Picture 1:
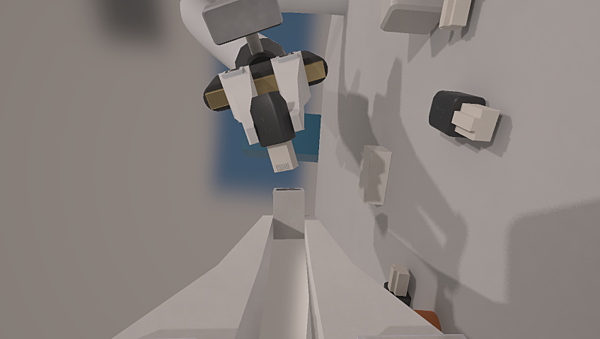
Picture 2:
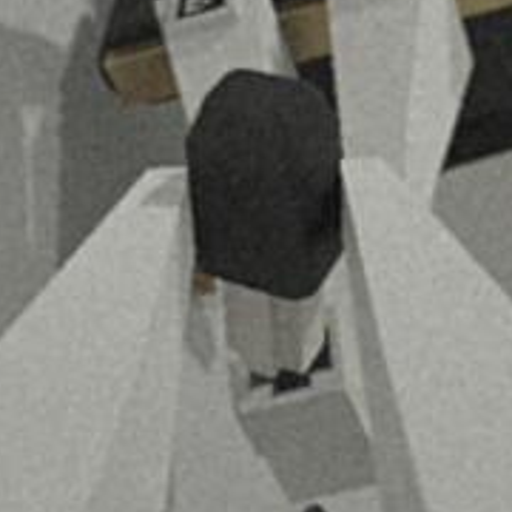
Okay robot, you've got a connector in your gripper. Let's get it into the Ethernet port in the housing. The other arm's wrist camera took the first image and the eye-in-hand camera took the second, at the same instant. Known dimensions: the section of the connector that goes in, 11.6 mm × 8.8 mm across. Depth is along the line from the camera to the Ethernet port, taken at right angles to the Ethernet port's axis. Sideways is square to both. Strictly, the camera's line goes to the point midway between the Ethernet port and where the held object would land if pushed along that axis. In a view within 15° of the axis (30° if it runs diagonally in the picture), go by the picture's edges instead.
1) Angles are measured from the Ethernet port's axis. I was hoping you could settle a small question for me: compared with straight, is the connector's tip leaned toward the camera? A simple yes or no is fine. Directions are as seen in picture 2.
Yes
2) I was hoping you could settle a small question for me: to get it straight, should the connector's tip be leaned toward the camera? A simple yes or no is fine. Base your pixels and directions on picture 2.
No
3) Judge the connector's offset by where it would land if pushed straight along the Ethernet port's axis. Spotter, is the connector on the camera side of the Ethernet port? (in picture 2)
Yes
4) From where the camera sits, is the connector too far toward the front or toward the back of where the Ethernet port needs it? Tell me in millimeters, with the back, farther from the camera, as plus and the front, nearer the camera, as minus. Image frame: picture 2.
-5.8 mm
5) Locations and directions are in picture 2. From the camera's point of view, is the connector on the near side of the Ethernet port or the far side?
The near side.
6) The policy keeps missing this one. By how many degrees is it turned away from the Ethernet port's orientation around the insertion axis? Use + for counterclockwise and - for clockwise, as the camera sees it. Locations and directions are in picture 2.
-27.7°
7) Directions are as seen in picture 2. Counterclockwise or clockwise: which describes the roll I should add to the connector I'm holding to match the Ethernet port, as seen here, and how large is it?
Counterclockwise, 27.7°.
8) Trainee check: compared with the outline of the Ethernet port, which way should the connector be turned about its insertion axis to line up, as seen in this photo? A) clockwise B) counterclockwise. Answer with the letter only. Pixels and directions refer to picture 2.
B
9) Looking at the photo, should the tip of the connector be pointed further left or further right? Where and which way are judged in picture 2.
It should be pointed further right.
